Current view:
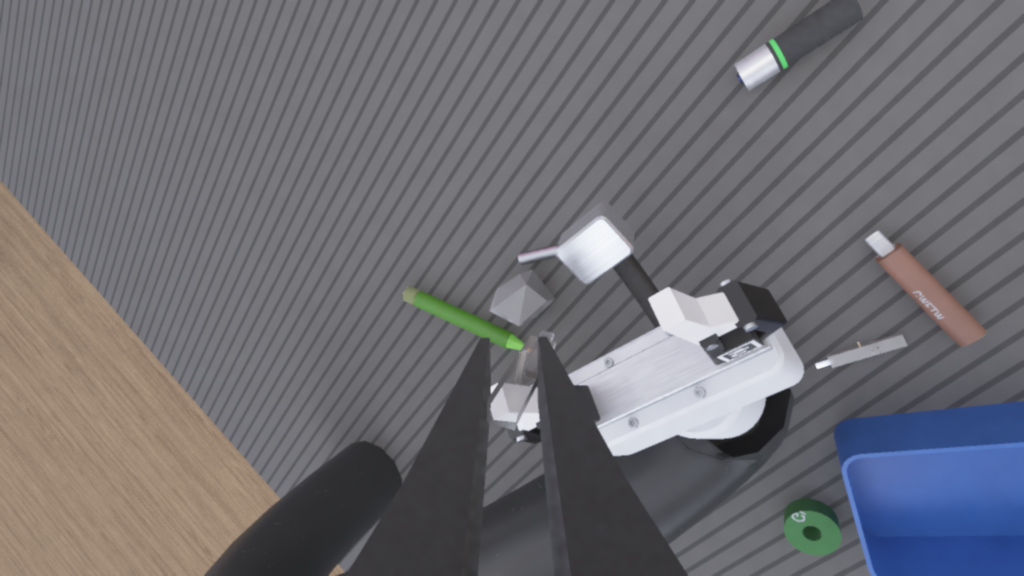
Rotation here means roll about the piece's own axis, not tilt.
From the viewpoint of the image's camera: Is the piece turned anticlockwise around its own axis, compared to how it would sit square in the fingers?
no

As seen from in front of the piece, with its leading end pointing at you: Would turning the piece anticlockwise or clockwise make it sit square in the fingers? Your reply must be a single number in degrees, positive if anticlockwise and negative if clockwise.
-10

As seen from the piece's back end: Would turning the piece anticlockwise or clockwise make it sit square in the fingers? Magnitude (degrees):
anticlockwise, 10°

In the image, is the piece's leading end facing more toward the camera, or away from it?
away

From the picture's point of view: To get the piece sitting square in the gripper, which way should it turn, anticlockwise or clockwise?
anticlockwise
